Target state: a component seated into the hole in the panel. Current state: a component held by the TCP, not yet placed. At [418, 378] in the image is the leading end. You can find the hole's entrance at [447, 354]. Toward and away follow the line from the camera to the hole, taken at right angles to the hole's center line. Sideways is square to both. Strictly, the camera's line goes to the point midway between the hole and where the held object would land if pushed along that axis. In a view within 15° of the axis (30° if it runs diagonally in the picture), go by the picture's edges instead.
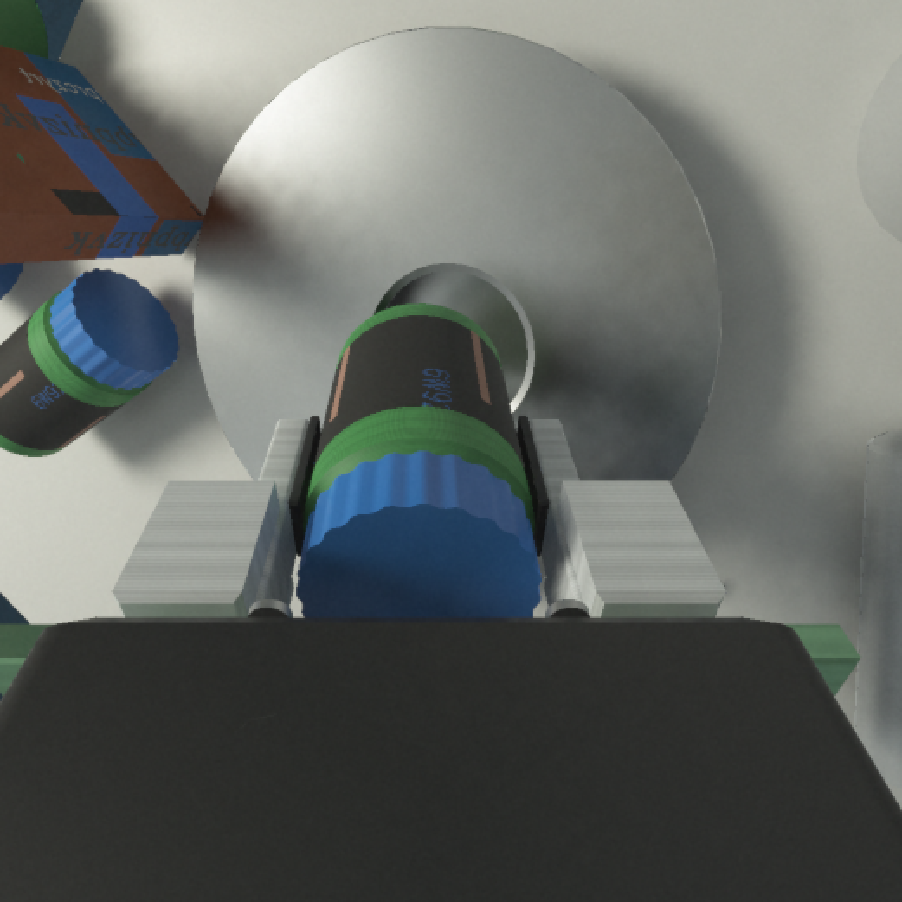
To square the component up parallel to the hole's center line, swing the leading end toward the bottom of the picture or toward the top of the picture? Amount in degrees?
down, 24°
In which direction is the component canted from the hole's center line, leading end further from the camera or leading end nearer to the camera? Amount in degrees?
further, 8°
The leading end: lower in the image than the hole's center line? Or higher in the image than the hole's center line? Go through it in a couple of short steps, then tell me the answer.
Leading end at [418, 378], hole at [447, 354]
Gap along the axis ≈ 24.3 mm
Pushed straight in, it lands at [449, 359]
Its miss has a component of 5.2 px toward the bottom of the picture
Scale that way ≈ 3.71 px/mm
Offset = 5.2 / 3.71 = 1.4 mm
=> lower
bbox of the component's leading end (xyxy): [346, 308, 492, 438]
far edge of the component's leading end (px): [362, 415]
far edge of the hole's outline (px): [385, 391]
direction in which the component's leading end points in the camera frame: [0.00, -0.60, 0.80]
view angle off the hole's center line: 20°
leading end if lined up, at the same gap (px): [416, 372]
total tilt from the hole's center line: 25°
